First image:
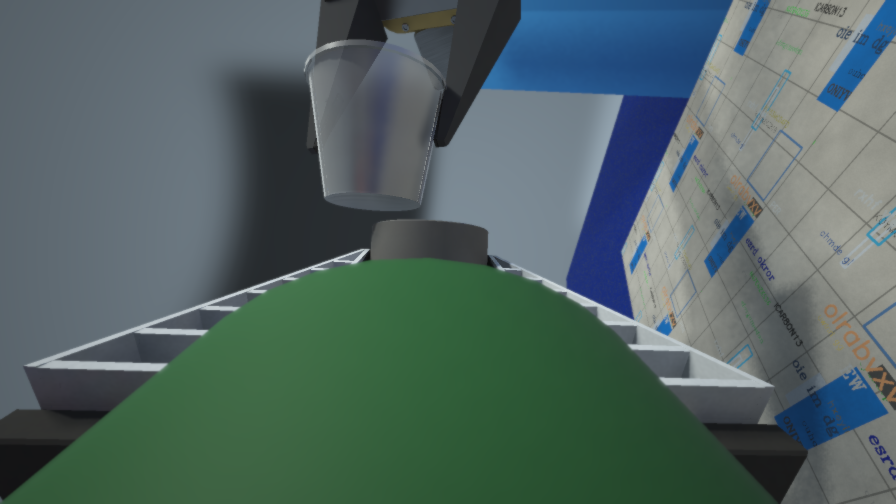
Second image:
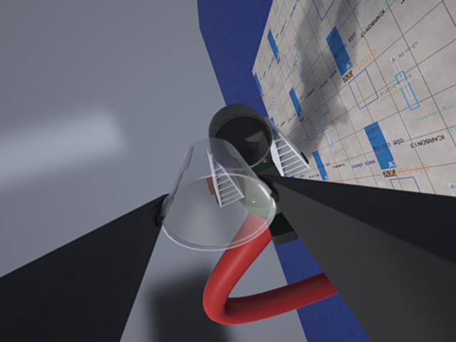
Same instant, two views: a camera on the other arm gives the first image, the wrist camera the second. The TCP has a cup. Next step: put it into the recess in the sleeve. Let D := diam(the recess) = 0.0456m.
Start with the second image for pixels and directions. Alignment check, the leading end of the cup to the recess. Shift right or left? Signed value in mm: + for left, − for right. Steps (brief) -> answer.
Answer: Leading end at (211, 162), recess at (241, 144)
Gap along the axis ≈ 11.2 mm
Pushed straight in, it lands at (210, 155)
Its miss has a component of 33.0 px left
Scale that way ≈ 1.26 px/mm
Offset = 33.0 / 1.26 = 26.2 mm
=> -26.2
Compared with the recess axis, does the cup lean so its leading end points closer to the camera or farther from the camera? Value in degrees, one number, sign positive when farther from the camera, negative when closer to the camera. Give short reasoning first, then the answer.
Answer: Leading end at (211, 162)
50 mm back along its center line: (219, 214)
If it were straight, that would be at (219, 212)
The difference has a component of 2.5 px farther from the camera
At about 1.27 px/mm, that's 2.5 / 1.27 = 2.0 mm
Its rear end leans asin(2.0 / 50) = 2° that way, so its leading end points closer to the camera
=> -2
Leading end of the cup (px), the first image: (374, 203)
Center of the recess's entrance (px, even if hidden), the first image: (430, 229)
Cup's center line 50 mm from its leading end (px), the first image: (378, 93)
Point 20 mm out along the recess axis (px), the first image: (433, 184)
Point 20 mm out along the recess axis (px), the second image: (247, 157)
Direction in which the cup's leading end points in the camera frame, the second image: [-0.14, -0.61, 0.78]
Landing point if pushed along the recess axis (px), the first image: (372, 227)
